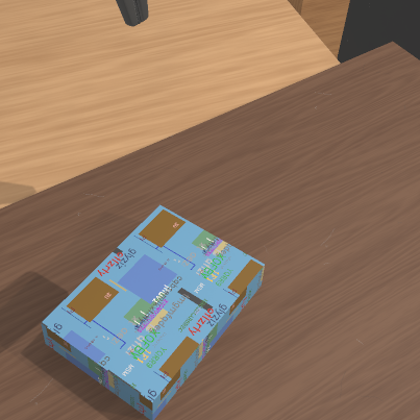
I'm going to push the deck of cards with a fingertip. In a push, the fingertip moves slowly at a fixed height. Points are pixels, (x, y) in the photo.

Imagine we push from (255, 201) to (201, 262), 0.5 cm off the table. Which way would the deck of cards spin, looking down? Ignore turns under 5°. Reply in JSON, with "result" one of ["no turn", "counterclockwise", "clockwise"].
{"result": "no turn"}
